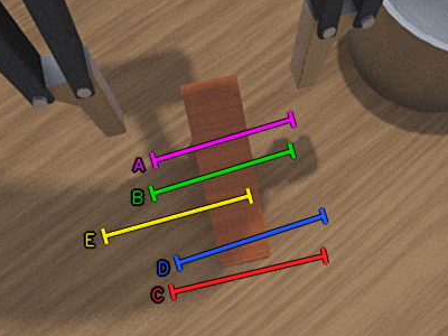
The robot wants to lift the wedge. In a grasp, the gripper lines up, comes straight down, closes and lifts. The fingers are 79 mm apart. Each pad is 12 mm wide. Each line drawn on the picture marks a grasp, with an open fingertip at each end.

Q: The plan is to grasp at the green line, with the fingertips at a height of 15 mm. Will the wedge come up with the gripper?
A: Yes.
